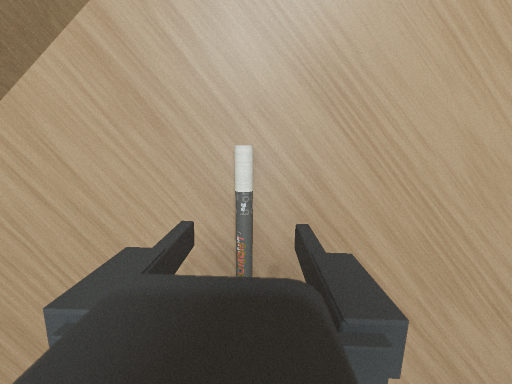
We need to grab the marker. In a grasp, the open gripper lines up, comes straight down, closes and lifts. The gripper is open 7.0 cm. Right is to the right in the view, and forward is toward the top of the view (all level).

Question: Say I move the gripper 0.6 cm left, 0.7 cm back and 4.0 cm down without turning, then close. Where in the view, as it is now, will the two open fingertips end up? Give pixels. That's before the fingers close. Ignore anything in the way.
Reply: (200, 224) and (281, 226)

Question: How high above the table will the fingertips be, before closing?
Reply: 2.1 cm

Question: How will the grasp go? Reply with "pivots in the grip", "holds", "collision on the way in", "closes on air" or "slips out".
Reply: closes on air
